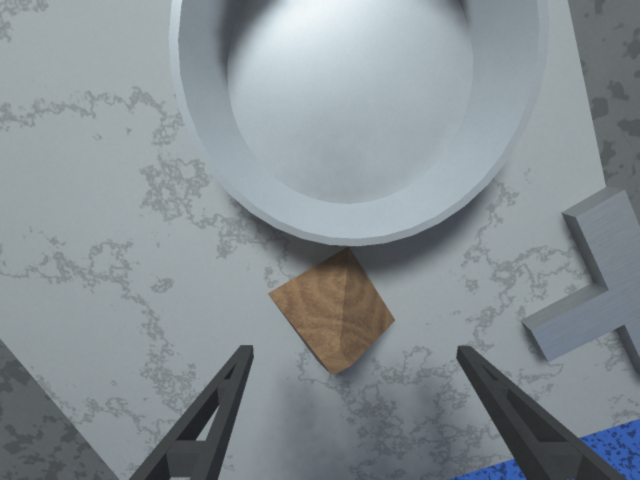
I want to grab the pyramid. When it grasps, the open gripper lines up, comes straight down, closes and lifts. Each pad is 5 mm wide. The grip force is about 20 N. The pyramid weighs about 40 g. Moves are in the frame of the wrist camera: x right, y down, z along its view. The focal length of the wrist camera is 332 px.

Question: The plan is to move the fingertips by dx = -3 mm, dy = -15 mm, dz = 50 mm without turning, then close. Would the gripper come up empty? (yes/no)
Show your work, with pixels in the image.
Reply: Open fingertips: (266, 290) and (411, 290)
Their height above the table: 23 mm
Way in: clear.
The fingers overlap it by 7 mm from their tips.
They meet a corner or a slope.
That's too steep for friction to hold.
Answer: yes
